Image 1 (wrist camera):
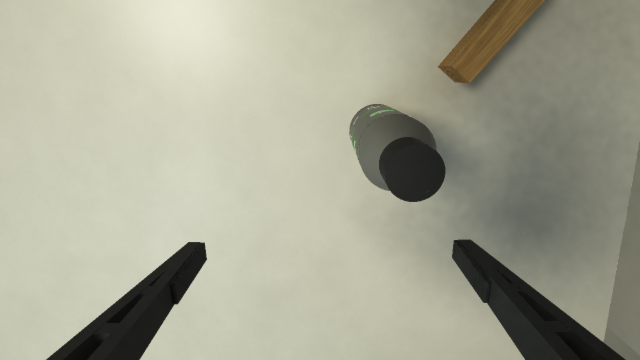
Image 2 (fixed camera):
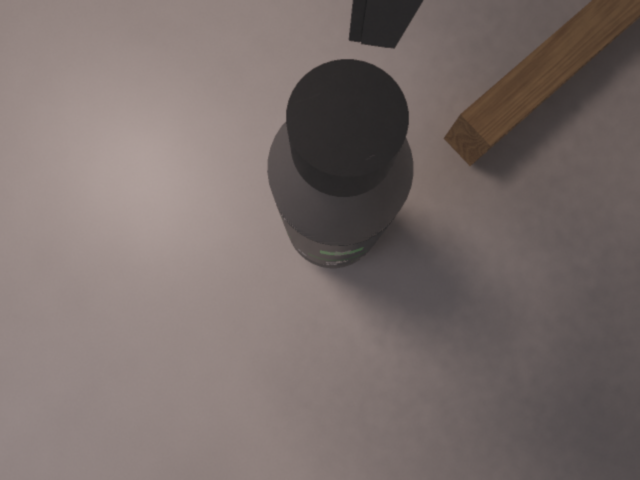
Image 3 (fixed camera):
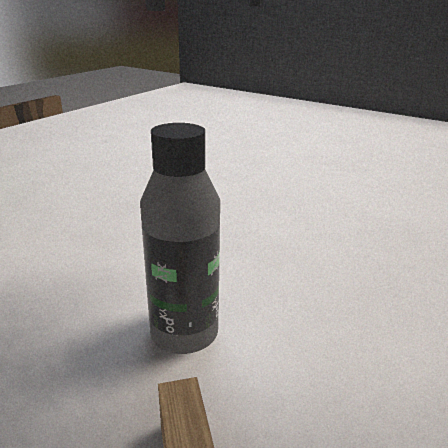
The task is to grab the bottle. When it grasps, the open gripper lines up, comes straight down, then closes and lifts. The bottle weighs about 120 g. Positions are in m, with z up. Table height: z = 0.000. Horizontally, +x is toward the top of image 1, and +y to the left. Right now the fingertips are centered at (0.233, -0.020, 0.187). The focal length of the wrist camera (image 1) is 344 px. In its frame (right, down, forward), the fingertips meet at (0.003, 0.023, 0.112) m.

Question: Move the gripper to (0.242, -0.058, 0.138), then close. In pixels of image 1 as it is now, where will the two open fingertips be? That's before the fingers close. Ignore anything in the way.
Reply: (323, 180) and (500, 178)

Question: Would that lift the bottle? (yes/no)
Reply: no

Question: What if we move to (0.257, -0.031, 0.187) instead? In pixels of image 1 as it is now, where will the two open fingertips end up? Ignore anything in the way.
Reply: (234, 178) and (498, 175)

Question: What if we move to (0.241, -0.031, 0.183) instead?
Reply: (243, 222) and (485, 219)

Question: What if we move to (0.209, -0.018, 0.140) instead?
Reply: (240, 247) and (407, 246)

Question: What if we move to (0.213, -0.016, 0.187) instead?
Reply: (200, 301) and (435, 299)

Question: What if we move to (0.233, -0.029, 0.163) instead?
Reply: (251, 221) and (456, 219)

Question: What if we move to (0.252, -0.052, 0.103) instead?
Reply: (313, 143) and (462, 141)

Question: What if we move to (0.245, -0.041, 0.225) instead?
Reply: (243, 283) and (627, 280)
